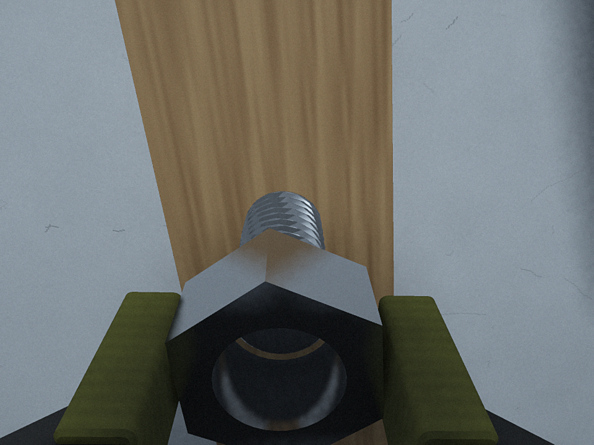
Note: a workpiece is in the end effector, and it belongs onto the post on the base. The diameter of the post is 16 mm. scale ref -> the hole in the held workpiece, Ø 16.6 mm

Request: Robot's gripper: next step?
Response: It's lined up and straight, so slide it straight on.
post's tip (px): (280, 315)
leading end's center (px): (280, 316)
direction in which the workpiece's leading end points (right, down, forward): [-0.02, -0.43, 0.90]
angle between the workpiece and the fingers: 0.1°
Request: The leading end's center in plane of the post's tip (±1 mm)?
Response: yes
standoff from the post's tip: 0 mm
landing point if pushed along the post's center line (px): (280, 315)
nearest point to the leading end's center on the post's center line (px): (280, 316)
